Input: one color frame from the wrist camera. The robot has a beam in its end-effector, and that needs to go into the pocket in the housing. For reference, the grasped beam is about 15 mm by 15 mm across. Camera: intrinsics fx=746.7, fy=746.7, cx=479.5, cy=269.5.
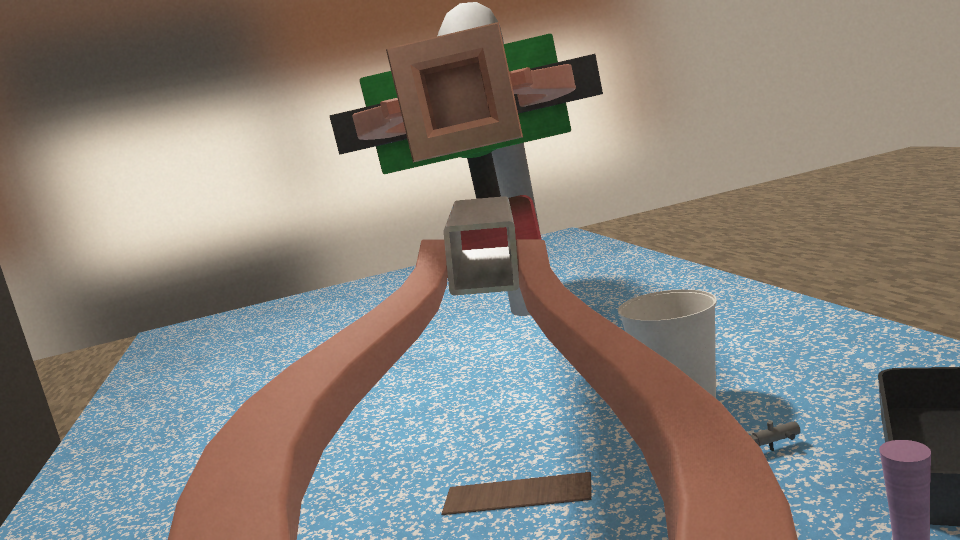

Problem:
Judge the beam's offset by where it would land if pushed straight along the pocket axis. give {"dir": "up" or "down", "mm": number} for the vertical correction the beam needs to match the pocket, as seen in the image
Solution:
{"dir": "up", "mm": 35.1}

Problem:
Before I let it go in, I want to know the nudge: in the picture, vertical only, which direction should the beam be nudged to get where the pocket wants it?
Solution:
Up

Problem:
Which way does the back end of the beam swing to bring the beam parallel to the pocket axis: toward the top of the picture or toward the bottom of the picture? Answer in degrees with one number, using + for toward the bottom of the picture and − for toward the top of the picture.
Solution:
-1

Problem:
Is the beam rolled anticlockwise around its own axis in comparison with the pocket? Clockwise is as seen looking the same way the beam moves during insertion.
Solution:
No

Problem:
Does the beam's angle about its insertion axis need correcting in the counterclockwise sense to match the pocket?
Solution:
Yes.

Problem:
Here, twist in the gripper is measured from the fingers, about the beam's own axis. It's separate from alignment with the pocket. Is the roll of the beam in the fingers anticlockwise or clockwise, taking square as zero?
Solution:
Anticlockwise
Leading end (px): (483, 225)
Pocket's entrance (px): (455, 93)
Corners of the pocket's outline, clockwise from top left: (418, 69), (477, 55), (491, 116), (432, 130)
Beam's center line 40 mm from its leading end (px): (481, 253)
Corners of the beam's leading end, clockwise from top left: (453, 200), (508, 196), (512, 250), (458, 255)
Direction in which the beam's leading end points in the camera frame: [0.01, -0.21, 0.98]
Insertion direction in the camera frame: [0.00, -0.19, 0.98]

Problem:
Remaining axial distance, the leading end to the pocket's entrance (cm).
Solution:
Unclear from nearly end-on: roughly 0.00 to 2.00 cm. A look from the side would help.
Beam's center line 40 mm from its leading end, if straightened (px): (483, 249)
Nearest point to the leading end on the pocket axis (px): (454, 93)
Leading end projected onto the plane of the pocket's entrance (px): (483, 224)
